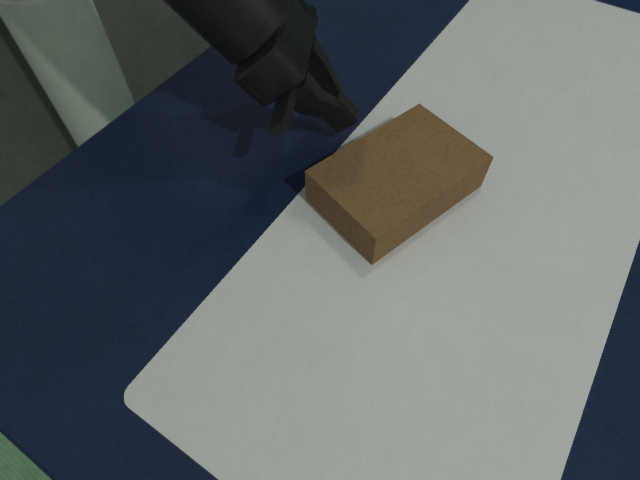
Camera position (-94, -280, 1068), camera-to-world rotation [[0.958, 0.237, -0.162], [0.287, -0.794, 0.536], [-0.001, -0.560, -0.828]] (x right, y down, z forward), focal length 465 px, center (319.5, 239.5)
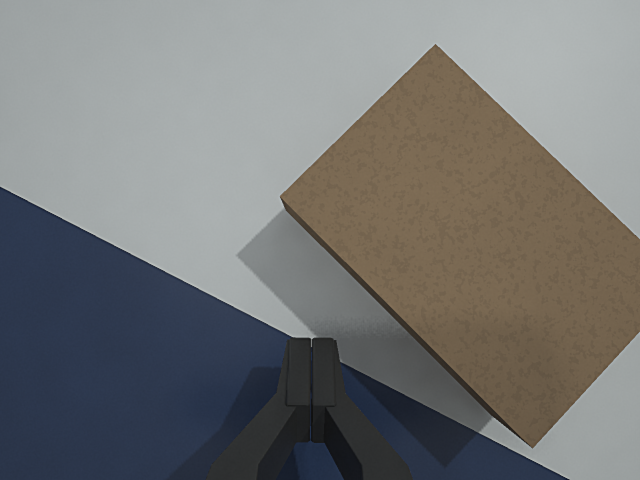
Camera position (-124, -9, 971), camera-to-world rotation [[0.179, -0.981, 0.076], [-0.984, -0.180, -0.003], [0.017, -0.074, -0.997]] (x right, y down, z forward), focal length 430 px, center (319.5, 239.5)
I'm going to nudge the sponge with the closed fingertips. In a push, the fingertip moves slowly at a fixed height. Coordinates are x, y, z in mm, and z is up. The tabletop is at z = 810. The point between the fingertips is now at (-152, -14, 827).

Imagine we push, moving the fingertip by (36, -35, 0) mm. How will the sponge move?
It slides along with almost no turn.

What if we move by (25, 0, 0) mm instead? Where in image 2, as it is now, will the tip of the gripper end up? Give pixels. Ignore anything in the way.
(324, 282)

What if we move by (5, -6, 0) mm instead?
(333, 344)
